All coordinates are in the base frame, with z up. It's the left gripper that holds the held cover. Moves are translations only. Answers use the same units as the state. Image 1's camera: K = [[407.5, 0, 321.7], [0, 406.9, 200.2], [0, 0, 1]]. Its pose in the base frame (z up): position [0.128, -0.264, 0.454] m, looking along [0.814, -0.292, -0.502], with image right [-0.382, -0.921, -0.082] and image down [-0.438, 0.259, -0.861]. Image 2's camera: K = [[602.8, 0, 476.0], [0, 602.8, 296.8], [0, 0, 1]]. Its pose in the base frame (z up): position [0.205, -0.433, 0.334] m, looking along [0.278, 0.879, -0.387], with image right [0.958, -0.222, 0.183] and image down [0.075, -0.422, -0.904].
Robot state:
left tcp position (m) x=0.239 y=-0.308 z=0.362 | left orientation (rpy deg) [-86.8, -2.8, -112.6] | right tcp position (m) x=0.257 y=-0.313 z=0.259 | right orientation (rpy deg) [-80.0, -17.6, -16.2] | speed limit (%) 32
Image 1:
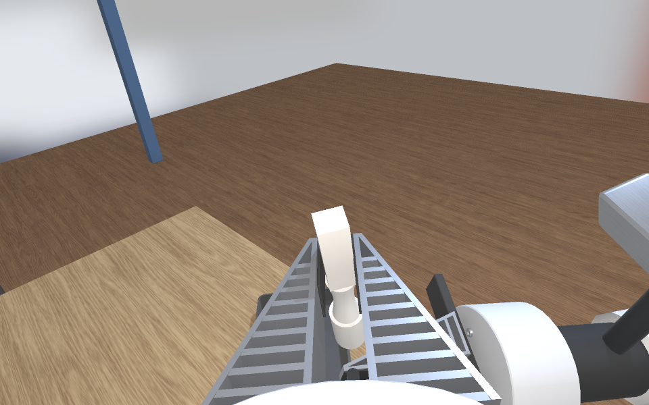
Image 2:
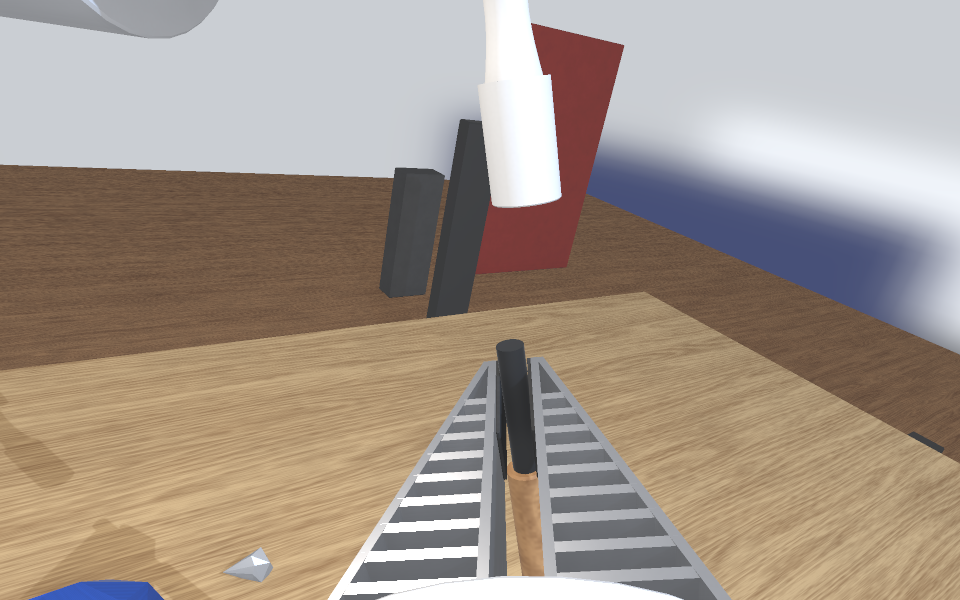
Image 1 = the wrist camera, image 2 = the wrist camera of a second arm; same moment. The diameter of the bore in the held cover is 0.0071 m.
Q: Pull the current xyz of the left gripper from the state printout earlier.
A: x=0.239 y=-0.308 z=0.362
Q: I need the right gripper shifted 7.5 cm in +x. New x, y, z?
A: x=0.332 y=-0.313 z=0.259
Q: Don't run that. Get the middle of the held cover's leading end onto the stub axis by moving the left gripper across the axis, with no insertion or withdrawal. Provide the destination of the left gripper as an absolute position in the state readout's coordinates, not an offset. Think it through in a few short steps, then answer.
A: Now at x=0.239 y=-0.308 z=0.362
Move by x=-0.007 y=0.003 z=-0.002
x: 0.239 - 0.007 = 0.232
y: -0.308 + 0.003 = -0.305
z: 0.362 - 0.002 = 0.360
So: x=0.232 y=-0.305 z=0.360
